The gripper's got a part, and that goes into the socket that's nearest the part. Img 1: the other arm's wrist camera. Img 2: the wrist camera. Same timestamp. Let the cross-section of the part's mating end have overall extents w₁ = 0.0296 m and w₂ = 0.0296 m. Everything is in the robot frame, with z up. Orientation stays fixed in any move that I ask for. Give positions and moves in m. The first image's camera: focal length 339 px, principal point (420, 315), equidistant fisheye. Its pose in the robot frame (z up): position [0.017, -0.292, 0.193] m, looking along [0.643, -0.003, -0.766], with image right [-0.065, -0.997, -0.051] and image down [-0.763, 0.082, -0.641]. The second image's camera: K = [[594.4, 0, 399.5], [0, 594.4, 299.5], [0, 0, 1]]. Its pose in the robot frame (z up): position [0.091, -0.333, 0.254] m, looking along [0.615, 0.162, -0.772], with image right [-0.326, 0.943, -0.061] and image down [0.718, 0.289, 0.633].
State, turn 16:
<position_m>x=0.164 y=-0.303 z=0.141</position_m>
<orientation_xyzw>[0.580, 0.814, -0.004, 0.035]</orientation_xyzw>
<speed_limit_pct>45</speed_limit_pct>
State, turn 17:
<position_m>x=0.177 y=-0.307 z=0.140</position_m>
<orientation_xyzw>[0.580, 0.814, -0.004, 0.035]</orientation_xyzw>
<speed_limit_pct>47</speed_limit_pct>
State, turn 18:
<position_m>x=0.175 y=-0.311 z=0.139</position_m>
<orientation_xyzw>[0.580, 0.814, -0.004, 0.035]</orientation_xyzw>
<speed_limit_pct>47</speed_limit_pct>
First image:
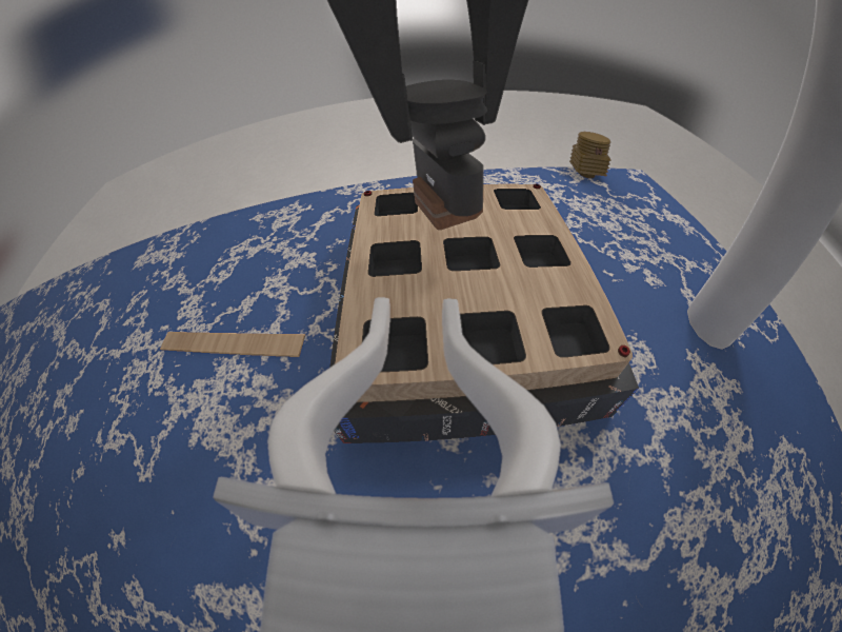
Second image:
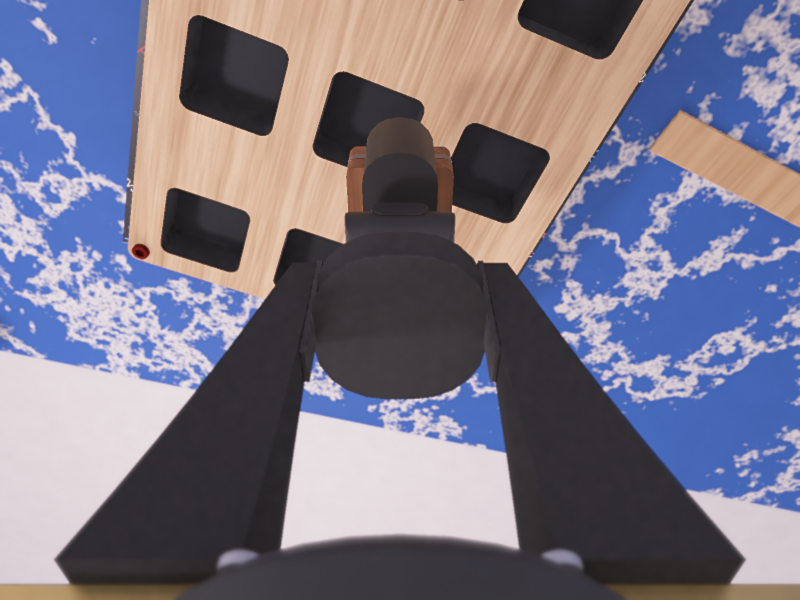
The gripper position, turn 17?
x=0.177 y=-0.307 z=0.140
